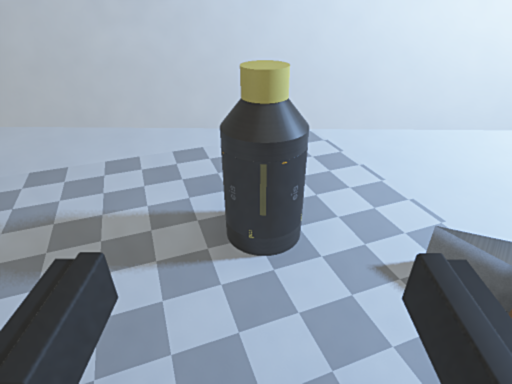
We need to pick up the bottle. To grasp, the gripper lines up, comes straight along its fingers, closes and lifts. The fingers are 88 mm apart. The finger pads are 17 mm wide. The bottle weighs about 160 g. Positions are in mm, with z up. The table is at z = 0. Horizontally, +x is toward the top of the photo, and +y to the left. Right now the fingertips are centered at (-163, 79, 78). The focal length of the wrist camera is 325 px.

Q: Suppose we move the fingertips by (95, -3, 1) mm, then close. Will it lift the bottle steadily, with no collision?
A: No.

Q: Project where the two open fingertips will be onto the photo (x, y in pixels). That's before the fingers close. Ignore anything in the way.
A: (182, 145) and (343, 145)

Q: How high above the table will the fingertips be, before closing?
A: 79 mm
